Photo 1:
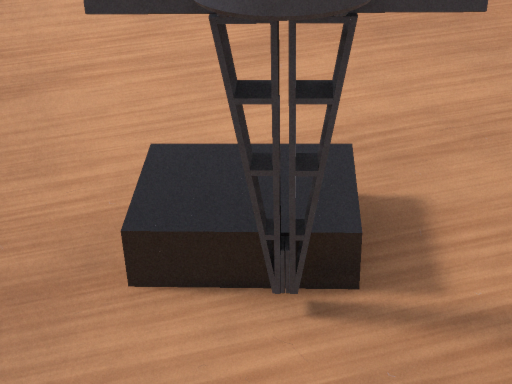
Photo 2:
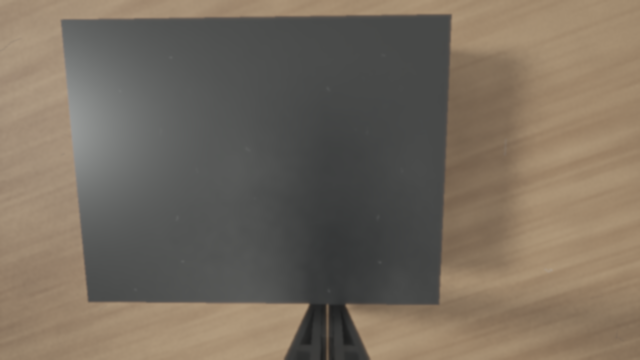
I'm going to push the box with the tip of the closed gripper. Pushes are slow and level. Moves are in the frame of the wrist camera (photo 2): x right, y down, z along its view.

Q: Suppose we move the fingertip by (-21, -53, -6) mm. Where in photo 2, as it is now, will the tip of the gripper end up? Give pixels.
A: (261, 148)

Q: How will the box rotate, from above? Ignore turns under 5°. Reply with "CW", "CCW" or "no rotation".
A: no rotation

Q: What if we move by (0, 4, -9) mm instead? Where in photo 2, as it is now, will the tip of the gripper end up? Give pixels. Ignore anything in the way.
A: (328, 336)

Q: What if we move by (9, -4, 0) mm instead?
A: (355, 298)

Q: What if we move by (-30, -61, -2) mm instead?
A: (236, 124)

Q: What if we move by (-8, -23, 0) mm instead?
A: (302, 241)
